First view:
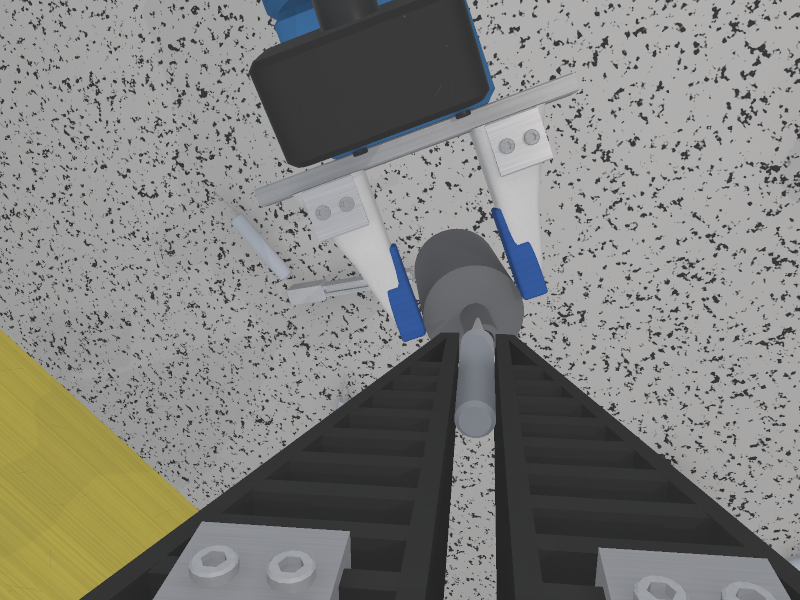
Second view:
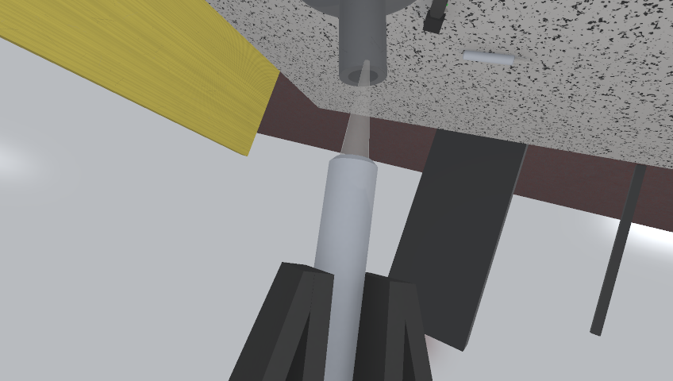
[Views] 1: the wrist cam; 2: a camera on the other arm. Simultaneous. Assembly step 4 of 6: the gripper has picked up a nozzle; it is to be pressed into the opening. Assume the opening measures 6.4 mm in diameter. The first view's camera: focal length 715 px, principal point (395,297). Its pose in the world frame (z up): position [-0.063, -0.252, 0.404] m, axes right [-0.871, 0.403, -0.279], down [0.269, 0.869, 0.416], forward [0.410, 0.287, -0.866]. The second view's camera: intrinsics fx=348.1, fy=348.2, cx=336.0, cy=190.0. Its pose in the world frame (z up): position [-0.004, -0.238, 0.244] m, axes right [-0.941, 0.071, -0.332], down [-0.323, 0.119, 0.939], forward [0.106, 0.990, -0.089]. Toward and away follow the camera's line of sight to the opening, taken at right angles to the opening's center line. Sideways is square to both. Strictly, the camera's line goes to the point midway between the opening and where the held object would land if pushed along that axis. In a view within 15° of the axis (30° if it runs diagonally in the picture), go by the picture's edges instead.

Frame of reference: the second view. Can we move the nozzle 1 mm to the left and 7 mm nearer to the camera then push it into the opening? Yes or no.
No. That move goes the wrong way. Swing the nozzle's rear end 8° to the right and 4° further from the camera, pivoting on its tip. Move the nozzle 1 mm to the left and 7 mm further from the camera. Then push it straight in.
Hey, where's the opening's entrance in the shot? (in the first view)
(484,339)
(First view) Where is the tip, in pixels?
(477,319)
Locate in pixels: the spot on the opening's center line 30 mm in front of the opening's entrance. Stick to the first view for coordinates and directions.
(500,380)
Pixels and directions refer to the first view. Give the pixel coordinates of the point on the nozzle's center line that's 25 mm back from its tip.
(477,349)
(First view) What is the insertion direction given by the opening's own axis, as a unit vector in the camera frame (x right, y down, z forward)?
[-0.03, -0.30, 0.95]
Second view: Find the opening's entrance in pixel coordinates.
(363,76)
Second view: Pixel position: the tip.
(367,61)
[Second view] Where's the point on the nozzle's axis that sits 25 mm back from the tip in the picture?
(350,188)
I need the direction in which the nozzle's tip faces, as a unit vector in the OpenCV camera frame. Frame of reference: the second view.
[0.14, -0.98, 0.17]
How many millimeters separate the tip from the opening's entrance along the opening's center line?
0 mm
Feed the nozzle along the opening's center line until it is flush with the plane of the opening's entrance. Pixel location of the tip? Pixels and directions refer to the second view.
(367,60)
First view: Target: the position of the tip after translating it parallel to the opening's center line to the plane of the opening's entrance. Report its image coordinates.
(477,319)
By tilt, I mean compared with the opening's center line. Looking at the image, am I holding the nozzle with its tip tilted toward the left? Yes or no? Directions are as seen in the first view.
No
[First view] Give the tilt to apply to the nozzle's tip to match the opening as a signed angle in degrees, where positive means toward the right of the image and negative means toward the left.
-8°
